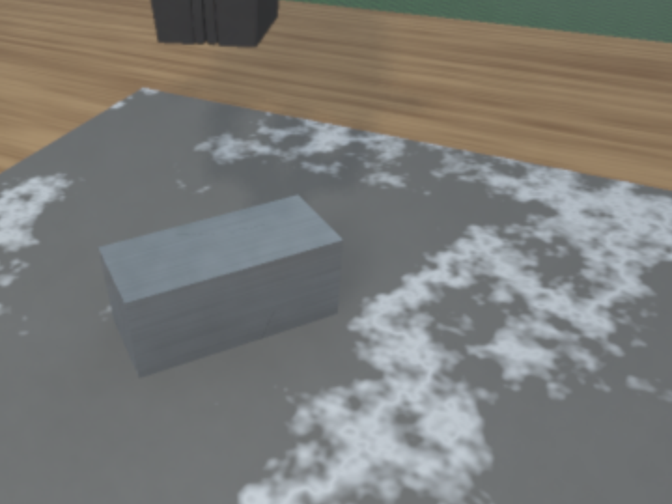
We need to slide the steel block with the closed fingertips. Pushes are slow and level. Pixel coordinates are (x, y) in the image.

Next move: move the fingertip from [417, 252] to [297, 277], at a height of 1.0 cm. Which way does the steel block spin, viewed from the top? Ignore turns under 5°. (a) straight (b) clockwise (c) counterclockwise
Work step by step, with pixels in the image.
In the image, it goes mostly left.
The center of mass is at [222, 282]. Projected to the push's height, it's at [223, 291].
The push's line passes through the center of mass.
Pushing left, through the center of mass, slides it with almost no turn.
Answer: a
